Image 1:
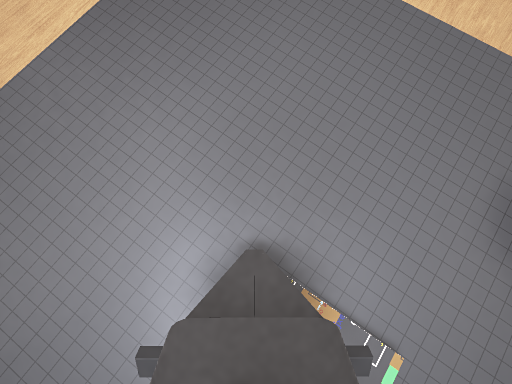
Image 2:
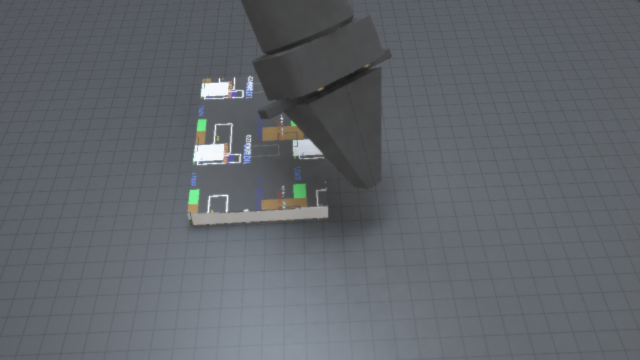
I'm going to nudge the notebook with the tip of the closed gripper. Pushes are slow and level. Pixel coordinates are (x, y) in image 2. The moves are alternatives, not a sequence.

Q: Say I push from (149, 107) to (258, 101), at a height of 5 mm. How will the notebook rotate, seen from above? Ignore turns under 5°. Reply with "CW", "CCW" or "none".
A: CW

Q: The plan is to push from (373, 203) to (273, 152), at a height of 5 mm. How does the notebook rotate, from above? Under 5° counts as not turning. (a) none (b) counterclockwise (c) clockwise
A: c

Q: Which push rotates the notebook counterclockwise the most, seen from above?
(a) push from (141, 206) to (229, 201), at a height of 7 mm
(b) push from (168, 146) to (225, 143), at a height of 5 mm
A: (a)

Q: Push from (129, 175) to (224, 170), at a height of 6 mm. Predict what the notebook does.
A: It slides, and turns counterclockwise by about 15° (seen from above).

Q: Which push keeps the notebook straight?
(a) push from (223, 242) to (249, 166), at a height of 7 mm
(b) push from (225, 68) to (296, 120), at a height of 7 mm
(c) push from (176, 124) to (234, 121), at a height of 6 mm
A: (a)

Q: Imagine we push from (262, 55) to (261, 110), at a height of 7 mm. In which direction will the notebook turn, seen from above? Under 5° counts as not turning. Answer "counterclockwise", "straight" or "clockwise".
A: straight

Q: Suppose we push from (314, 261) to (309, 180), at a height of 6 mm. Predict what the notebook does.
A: It slides, and turns counterclockwise by about 15° (seen from above).

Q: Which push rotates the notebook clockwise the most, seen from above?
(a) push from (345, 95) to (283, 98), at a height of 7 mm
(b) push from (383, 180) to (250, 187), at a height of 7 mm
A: (b)

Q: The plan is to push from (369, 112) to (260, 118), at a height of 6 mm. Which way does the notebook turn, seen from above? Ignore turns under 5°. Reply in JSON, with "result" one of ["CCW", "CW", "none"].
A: {"result": "CCW"}

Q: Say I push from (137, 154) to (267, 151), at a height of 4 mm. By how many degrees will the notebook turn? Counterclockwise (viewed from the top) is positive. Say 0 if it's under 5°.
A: 16
